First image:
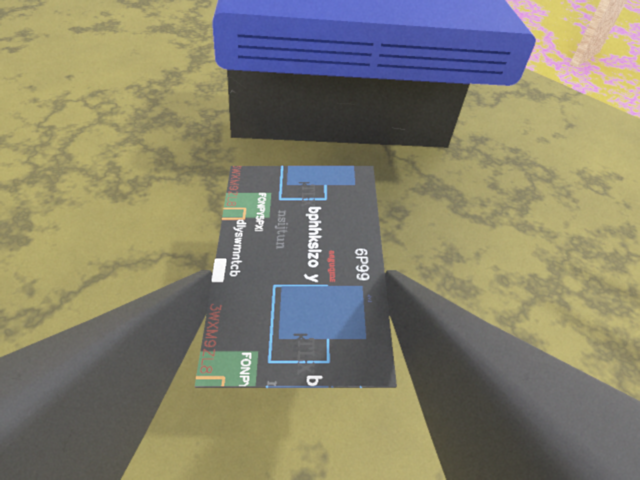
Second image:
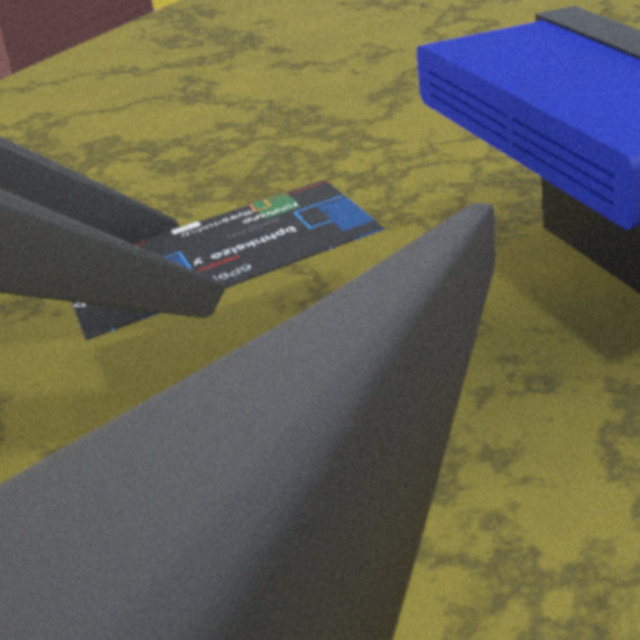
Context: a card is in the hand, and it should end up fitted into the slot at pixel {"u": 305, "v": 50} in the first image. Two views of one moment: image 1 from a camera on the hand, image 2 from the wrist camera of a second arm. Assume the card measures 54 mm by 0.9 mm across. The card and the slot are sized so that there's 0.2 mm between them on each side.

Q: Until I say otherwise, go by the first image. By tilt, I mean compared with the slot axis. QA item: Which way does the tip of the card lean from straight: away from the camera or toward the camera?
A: The tip leans 5° toward the camera.

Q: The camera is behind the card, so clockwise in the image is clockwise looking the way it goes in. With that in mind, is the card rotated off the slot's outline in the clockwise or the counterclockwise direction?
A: It's rotated off in the counterclockwise direction.

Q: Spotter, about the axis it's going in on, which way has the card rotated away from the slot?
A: Counterclockwise

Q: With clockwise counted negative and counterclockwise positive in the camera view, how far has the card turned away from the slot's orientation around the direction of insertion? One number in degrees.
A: +5°

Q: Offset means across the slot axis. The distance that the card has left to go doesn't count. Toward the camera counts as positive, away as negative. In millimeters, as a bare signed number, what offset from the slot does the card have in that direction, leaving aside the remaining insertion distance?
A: -24.5

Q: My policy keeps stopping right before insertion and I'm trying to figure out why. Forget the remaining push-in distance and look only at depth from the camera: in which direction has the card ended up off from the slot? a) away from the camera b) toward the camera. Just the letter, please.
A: a

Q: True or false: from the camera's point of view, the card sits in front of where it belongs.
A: False

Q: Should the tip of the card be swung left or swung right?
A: It should be swung left.

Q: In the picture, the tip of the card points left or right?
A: right

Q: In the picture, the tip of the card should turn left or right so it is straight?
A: left

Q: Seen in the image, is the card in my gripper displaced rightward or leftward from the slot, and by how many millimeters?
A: Leftward, 3.0 mm

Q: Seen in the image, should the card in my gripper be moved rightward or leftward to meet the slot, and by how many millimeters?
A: Rightward, 3.0 mm

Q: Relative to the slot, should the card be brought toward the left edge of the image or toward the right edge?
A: It should be brought toward the right edge.
